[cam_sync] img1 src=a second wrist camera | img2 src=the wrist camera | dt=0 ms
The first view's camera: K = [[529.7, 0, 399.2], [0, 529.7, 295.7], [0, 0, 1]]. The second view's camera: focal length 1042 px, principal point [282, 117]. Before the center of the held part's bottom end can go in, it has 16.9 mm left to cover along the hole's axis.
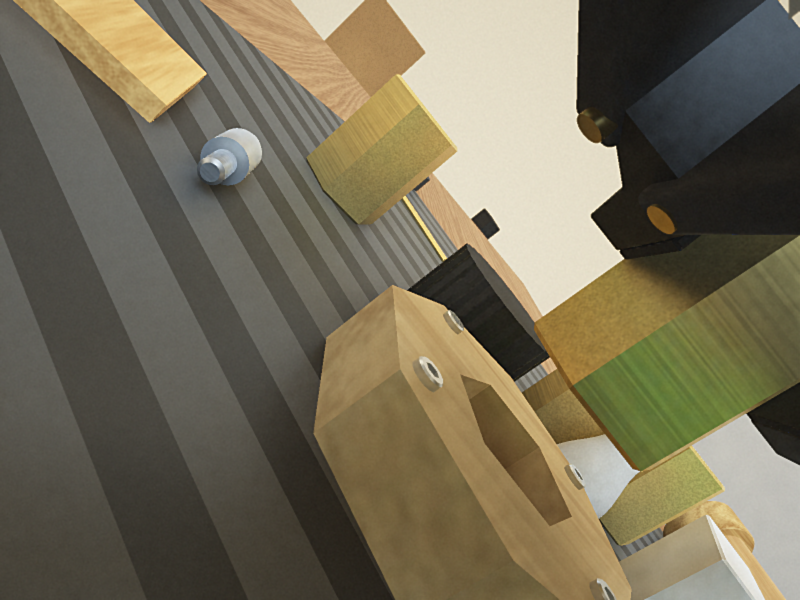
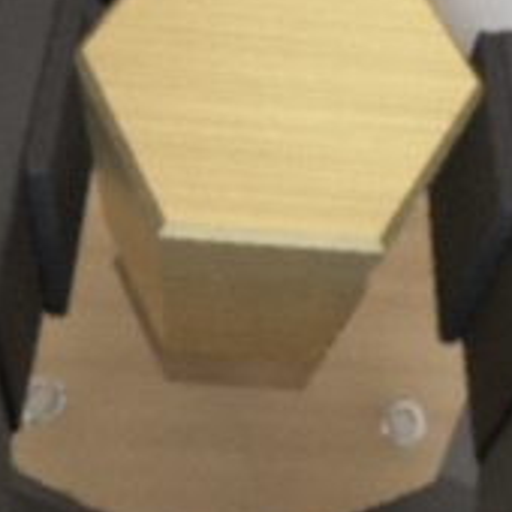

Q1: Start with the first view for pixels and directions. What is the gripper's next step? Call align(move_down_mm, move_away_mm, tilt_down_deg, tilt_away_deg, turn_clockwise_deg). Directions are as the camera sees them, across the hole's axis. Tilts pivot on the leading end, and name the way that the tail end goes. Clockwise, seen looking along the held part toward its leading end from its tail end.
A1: align(0.0, 0.0, 0, 0, 0)

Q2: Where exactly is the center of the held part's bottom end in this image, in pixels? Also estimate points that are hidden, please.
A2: [588, 398]

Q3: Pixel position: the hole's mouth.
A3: [515, 445]

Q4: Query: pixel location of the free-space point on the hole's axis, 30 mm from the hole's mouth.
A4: [648, 359]

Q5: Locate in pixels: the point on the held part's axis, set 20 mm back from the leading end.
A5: [682, 338]

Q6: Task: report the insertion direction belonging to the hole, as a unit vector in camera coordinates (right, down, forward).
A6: [-0.76, 0.60, 0.25]

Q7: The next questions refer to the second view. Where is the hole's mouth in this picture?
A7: [242, 271]

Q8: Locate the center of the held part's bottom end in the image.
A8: [250, 233]

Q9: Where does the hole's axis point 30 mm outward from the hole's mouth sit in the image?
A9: [257, 195]

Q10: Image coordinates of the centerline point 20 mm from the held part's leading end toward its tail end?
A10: [261, 173]

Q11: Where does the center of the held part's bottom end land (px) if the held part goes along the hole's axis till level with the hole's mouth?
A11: [242, 271]

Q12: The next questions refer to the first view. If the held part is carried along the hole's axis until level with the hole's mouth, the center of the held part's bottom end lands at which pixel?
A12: [515, 445]
